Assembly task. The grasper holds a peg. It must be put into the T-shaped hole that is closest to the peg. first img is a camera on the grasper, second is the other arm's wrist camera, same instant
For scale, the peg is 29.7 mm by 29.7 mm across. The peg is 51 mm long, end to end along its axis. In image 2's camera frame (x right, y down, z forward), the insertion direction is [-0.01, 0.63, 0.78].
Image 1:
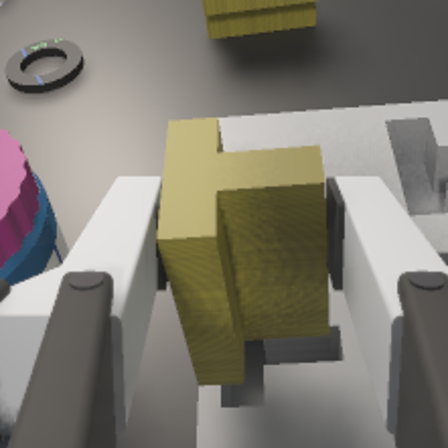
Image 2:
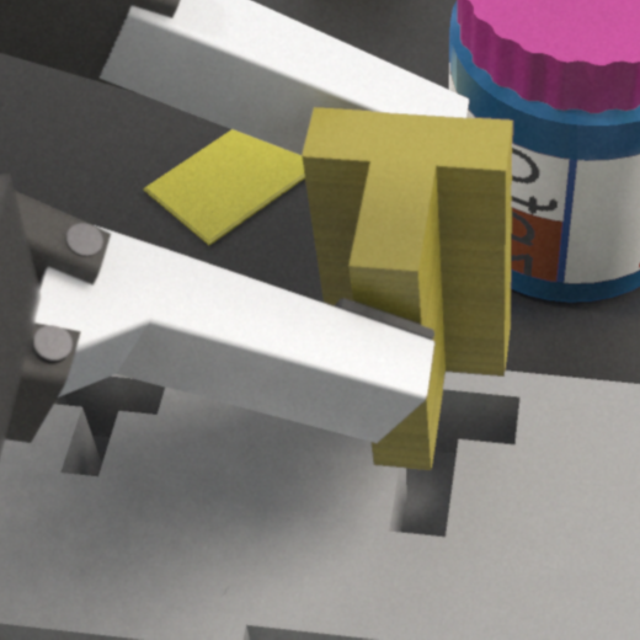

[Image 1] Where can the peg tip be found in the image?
[263, 320]
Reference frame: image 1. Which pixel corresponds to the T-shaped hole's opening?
[281, 346]
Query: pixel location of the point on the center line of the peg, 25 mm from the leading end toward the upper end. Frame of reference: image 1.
[254, 255]
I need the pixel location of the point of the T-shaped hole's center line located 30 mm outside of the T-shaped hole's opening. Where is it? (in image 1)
[273, 272]
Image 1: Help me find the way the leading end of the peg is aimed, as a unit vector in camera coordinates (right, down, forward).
[0.11, 0.76, 0.65]
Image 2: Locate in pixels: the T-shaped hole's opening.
[428, 458]
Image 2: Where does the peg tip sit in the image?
[414, 392]
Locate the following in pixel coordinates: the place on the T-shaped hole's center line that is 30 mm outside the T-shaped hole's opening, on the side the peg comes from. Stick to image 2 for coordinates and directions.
[427, 360]
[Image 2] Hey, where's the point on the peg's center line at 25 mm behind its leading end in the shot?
[407, 302]
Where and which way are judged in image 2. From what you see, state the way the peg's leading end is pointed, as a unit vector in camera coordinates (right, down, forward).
[0.02, 0.63, 0.77]
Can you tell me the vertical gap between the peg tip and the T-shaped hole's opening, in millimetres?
15.6 mm
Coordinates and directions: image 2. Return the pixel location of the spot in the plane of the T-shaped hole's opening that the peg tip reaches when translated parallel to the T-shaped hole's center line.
[415, 441]
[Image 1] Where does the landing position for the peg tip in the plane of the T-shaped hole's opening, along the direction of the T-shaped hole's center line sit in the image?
[268, 356]
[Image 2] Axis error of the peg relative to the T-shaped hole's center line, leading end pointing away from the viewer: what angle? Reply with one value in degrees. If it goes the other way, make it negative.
0
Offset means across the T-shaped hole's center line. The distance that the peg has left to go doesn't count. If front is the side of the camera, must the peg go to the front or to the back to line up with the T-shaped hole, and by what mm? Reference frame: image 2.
To the front, 3.6 mm.
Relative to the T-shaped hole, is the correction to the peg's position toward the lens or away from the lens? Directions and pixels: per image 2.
Toward the lens
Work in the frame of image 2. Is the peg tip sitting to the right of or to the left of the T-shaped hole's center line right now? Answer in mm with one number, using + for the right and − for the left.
-2.2
